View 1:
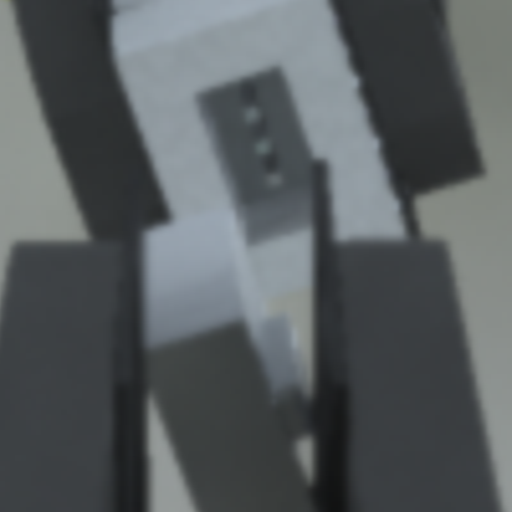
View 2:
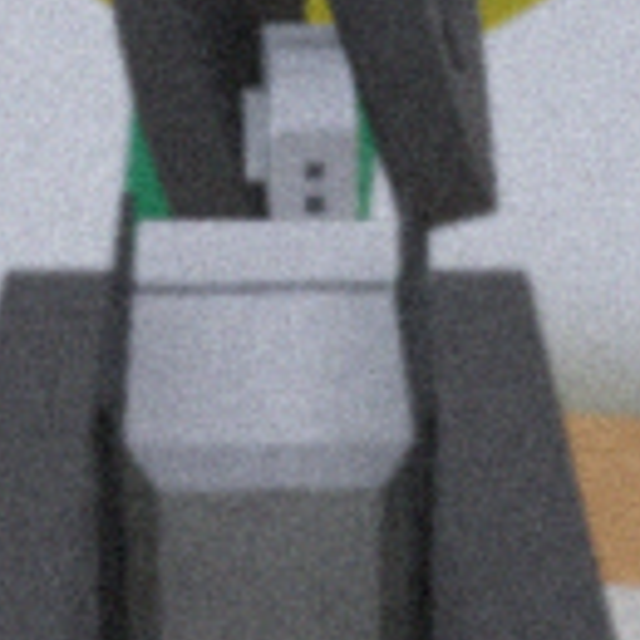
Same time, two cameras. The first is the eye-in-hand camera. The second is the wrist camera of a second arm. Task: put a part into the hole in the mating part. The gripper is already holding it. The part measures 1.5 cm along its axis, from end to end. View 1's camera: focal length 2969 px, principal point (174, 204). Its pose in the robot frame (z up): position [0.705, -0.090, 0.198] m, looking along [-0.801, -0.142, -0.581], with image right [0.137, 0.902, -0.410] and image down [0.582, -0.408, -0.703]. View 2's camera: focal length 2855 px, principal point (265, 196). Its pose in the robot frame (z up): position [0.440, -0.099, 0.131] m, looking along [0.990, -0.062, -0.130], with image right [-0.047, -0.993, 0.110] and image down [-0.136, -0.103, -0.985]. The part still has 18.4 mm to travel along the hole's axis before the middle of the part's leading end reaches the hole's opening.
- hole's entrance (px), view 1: (264, 157)
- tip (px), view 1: (213, 297)
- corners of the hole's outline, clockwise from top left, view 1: (192, 93), (281, 64), (335, 219), (248, 247)
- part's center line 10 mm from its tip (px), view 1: (222, 389)
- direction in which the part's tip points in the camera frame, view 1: [-0.03, -0.38, 0.92]
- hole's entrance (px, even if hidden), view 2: (260, 374)
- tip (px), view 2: (315, 204)
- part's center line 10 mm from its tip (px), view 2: (309, 138)
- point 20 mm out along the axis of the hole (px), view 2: (254, 214)
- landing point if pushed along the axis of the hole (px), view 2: (328, 351)
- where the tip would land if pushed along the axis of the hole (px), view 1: (199, 156)
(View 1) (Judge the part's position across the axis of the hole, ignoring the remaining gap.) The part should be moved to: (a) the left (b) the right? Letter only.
b
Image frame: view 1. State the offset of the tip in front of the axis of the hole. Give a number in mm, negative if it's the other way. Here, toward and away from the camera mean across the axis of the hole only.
0.5
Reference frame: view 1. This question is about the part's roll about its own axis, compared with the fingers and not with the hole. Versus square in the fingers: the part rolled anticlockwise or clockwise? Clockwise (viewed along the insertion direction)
anticlockwise
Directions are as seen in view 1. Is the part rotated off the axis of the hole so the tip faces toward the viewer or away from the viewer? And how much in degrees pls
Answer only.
0 deg
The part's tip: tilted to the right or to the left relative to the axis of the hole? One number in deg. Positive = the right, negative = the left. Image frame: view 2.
0
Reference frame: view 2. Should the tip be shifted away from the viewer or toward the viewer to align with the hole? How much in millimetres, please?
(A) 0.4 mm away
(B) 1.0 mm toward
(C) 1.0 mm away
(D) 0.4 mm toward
C
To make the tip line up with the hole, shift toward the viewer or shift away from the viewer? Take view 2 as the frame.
away
